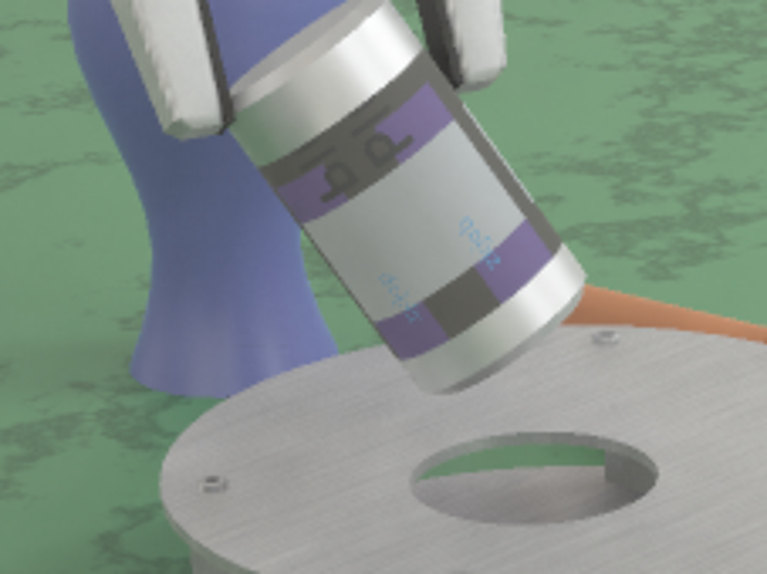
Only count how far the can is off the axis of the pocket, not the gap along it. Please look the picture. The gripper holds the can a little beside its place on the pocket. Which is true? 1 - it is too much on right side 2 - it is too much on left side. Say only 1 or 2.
2

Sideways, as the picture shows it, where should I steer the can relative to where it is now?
Further right

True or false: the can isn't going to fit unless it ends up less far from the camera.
True

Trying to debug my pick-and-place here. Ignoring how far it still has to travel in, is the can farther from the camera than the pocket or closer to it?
Farther

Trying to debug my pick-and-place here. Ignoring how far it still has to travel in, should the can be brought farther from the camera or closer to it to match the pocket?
Closer

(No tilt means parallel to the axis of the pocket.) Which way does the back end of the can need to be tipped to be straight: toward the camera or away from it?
The back end needs to be tipped toward the camera.

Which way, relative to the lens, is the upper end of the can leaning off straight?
Away from the lens

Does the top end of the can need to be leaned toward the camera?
Yes

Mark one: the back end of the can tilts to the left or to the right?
left
